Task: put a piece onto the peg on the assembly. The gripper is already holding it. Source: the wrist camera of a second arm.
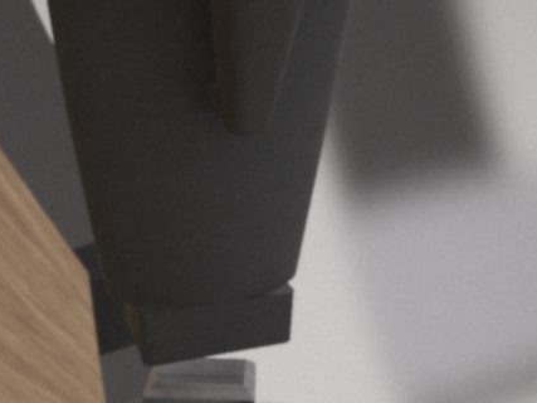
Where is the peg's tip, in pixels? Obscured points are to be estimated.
[201, 369]
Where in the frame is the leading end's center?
[204, 328]
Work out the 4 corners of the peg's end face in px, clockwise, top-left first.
[162, 356], [245, 358], [243, 384], [154, 381]
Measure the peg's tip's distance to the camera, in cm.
10.3 cm
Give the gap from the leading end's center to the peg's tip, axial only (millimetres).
6.4
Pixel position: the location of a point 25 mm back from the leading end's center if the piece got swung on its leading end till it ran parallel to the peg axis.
[203, 192]
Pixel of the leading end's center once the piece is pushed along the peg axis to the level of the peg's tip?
[205, 358]
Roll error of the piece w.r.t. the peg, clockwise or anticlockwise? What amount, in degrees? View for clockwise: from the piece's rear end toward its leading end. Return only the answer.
22 degrees anticlockwise
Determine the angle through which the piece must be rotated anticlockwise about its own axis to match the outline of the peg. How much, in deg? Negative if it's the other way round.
-22
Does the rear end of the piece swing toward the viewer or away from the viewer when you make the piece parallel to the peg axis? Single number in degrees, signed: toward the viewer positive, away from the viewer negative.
-3
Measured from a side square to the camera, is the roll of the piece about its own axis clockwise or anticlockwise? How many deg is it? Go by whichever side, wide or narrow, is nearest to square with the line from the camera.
16 degrees anticlockwise
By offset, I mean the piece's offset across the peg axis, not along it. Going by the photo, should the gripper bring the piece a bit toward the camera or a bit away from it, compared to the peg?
A bit toward the camera, 4.0 mm.
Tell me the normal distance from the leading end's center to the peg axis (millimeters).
4.0
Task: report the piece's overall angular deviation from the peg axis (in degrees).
3
